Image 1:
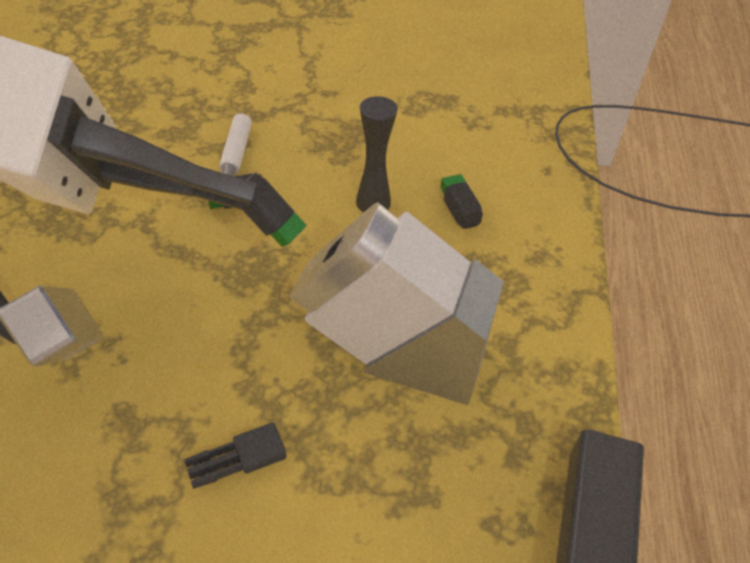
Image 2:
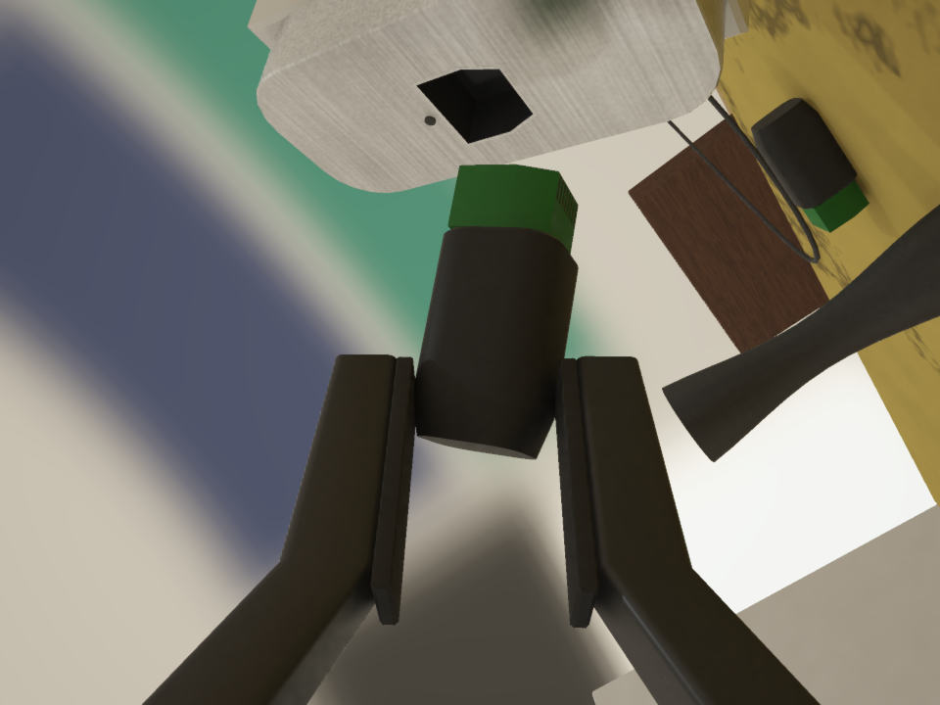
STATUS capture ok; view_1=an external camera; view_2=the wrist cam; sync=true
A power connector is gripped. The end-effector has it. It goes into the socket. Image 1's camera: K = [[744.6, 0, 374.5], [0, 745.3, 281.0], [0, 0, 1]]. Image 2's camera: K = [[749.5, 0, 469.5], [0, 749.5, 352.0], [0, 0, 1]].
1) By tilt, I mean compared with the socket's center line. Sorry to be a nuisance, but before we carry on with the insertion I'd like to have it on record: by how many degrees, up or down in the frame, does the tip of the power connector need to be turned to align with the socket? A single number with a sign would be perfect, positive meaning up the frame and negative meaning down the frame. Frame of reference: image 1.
+11°
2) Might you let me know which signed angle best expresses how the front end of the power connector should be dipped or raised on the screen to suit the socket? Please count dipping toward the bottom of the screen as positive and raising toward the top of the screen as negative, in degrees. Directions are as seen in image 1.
-11°
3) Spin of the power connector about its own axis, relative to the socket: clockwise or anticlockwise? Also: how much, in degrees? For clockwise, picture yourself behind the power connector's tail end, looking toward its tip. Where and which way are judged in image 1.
Clockwise, 13 degrees
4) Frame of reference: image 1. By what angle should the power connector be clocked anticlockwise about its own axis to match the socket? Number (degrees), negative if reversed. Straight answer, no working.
+13
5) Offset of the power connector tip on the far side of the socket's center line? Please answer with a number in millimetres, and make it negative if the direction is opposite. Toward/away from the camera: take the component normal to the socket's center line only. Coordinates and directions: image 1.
+9
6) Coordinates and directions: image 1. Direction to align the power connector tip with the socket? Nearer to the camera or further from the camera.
Nearer
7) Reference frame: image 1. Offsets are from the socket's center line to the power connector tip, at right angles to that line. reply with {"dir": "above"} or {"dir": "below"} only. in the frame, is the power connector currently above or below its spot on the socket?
{"dir": "below"}
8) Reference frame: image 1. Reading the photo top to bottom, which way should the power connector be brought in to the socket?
Toward the top
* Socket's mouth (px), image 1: (332, 250)
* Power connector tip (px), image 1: (292, 237)
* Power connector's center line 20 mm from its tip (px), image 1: (267, 209)
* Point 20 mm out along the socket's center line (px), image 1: (302, 227)
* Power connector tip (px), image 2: (523, 187)
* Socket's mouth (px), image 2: (479, 104)
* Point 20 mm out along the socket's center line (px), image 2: (458, 205)
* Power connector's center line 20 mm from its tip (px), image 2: (500, 317)
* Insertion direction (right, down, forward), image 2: [0.16, -0.91, 0.38]
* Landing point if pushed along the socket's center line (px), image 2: (540, 84)
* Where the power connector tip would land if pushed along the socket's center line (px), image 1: (321, 259)
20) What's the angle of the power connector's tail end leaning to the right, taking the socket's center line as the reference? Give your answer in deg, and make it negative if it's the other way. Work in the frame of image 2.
0
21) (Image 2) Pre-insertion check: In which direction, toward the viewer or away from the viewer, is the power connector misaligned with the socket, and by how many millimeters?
Toward the viewer, 7 mm
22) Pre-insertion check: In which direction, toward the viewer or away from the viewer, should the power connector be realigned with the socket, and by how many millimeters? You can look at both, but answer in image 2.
Away from the viewer, 7 mm
